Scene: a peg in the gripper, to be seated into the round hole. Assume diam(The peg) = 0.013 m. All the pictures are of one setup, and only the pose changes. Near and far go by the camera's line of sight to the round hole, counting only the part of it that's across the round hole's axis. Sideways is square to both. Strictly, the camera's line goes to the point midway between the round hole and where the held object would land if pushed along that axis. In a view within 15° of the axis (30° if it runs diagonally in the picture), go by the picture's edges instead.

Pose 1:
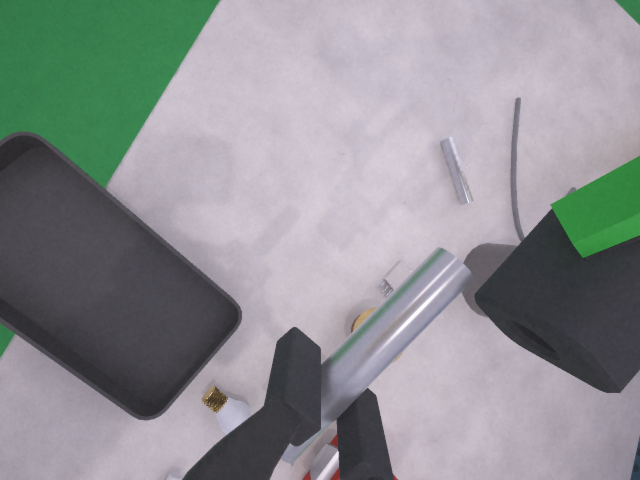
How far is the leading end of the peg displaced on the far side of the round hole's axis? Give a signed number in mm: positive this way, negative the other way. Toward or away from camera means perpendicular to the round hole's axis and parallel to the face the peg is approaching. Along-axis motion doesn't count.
-17.8

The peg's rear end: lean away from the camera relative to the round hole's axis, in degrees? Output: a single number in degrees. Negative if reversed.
+1

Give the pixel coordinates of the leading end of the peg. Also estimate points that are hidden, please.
(454, 263)

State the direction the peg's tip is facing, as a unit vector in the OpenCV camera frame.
[0.71, -0.70, 0.03]

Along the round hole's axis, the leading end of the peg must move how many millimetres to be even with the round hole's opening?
0.4 mm

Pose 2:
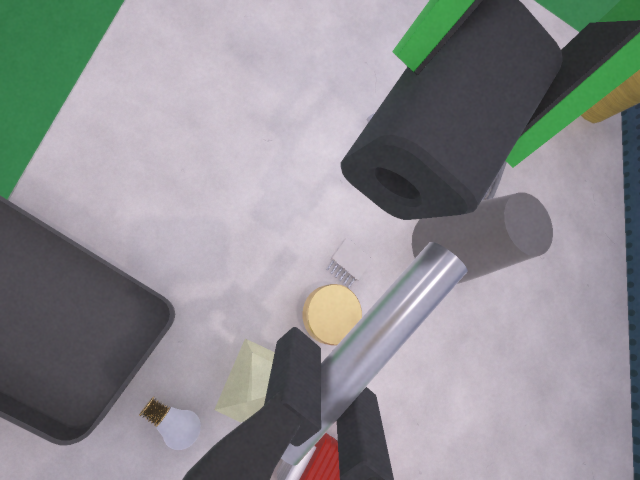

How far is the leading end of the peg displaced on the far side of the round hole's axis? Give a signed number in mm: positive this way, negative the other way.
+14.8

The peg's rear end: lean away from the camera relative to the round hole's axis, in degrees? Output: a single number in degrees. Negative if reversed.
+3

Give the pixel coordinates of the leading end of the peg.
(447, 257)

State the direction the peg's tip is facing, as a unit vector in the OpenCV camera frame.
[0.68, -0.73, 0.07]

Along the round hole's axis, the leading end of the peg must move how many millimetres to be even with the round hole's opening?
4.1 mm

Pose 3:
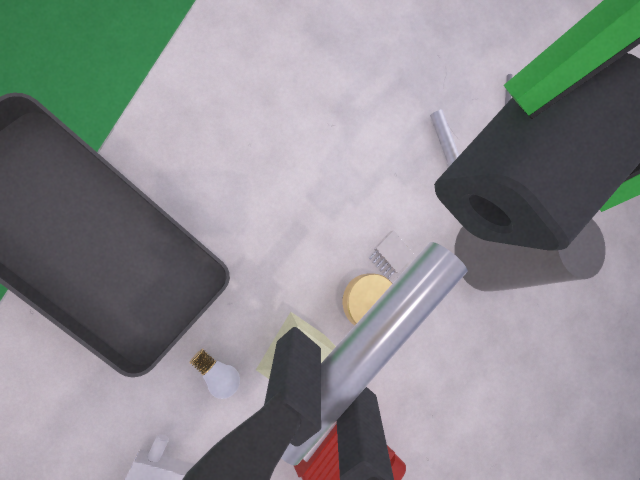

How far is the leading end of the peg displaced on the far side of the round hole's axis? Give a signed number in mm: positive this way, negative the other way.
0.0

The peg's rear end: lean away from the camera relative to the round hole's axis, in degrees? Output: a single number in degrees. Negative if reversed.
0

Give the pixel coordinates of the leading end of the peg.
(447, 257)

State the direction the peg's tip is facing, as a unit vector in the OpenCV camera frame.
[0.68, -0.73, 0.07]

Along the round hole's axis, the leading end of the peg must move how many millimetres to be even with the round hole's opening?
16.8 mm
